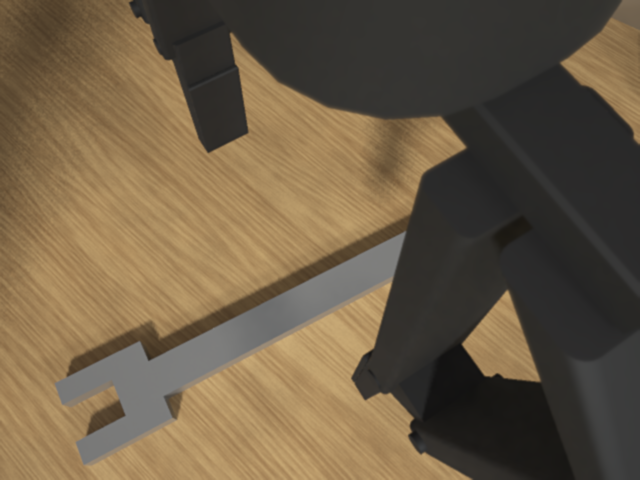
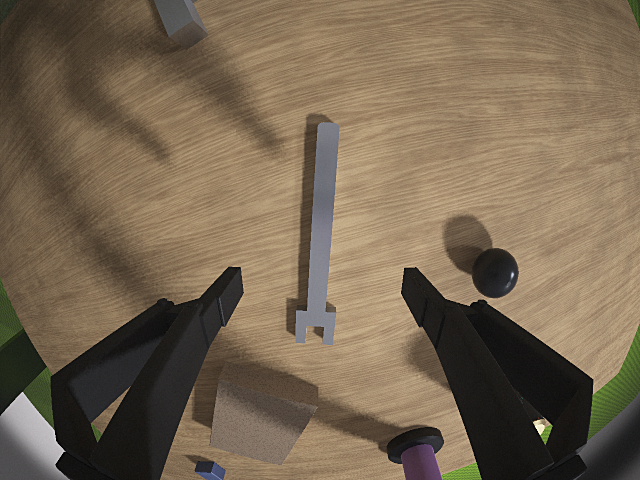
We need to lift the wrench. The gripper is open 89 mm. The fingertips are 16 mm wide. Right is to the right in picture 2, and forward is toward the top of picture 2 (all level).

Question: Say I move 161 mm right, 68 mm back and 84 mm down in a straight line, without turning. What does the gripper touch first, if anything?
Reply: The ball
